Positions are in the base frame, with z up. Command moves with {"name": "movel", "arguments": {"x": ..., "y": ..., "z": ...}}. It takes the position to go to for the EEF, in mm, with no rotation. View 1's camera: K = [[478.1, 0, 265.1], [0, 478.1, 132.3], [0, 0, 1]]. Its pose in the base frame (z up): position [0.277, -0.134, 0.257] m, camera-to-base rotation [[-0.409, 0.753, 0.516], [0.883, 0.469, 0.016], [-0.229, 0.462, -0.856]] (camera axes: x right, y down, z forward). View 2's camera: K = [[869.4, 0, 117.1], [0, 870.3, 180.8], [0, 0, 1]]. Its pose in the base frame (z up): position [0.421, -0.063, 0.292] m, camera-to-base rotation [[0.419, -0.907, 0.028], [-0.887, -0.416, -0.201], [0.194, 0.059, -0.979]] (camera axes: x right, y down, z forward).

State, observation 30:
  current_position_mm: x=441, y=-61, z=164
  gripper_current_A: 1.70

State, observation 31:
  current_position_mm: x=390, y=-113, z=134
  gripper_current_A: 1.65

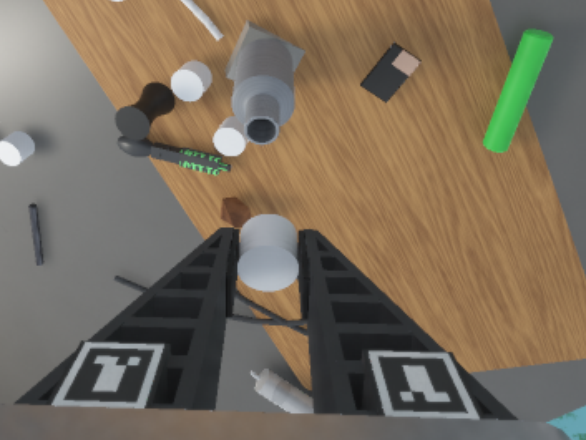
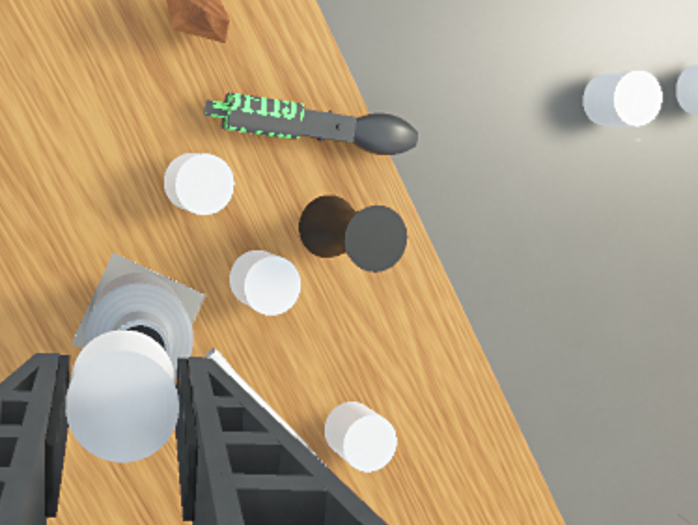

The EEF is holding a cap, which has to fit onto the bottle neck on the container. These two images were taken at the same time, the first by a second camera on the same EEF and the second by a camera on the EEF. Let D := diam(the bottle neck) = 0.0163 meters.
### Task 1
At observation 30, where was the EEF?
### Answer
x=441, y=-61, z=164
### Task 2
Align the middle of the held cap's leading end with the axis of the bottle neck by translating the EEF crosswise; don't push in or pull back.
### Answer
{"name": "movel", "arguments": {"x": 388, "y": -118, "z": 135}}
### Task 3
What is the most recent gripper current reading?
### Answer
1.65 A
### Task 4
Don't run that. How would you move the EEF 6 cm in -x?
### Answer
{"name": "movel", "arguments": {"x": 330, "y": -113, "z": 134}}
